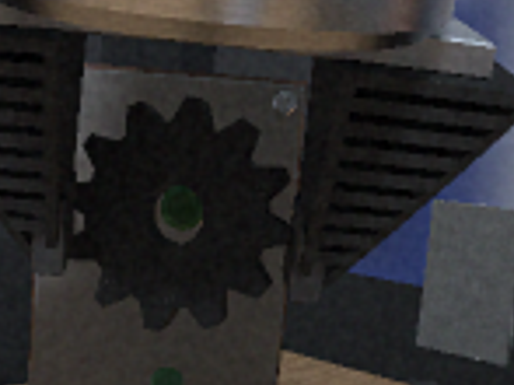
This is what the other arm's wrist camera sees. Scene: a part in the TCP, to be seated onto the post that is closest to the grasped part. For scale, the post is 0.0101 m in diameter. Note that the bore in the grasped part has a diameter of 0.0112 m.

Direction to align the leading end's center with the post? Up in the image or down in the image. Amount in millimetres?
0.7 mm down

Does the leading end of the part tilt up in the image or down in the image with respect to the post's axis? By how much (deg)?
4° down

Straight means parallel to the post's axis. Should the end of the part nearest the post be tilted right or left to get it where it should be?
left
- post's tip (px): [183, 207]
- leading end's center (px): [183, 213]
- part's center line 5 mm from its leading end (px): [177, 214]
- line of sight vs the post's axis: 5°
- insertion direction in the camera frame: [0.06, -0.06, 1.00]
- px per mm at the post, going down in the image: 4.6
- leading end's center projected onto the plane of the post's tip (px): [183, 204]
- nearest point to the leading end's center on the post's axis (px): [183, 217]
